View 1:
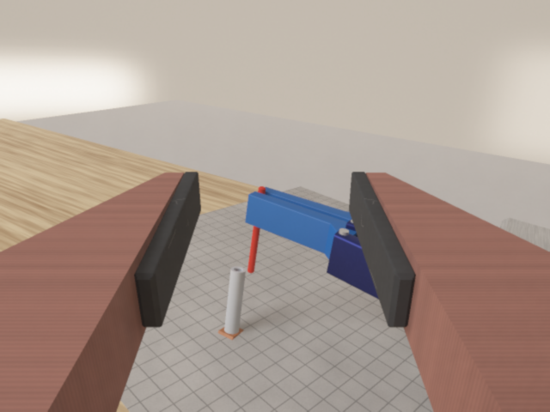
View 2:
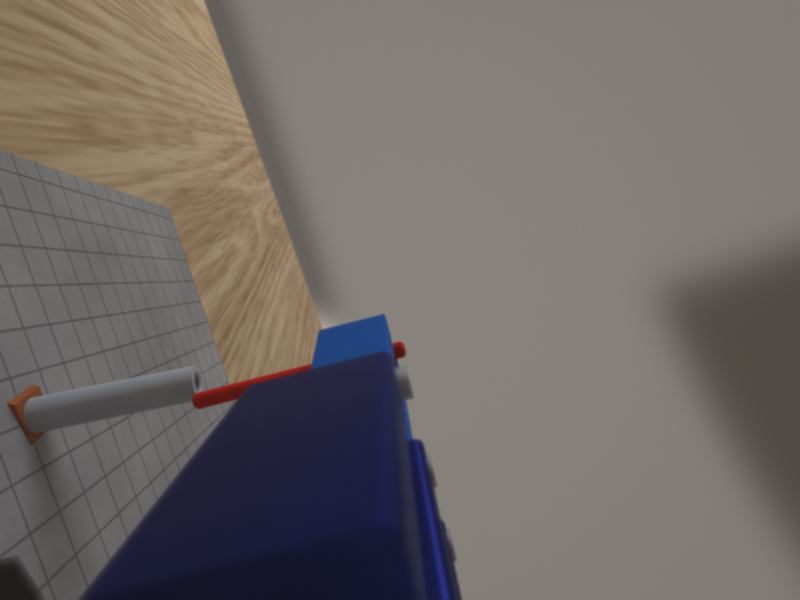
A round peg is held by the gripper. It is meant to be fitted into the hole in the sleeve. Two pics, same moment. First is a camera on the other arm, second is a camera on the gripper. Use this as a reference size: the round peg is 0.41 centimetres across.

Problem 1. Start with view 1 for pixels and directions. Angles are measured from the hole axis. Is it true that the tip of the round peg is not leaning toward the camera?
Yes

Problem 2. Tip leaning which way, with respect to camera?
Away from the camera.

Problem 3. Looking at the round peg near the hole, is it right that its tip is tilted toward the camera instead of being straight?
No

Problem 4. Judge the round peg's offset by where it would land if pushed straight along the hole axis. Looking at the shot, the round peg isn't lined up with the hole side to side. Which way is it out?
Right

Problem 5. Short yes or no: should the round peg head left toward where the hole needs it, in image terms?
Yes

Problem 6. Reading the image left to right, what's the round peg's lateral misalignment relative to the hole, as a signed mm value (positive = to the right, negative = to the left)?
+7.5 mm

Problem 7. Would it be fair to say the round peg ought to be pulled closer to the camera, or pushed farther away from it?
pushed

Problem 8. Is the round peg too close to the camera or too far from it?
Too close
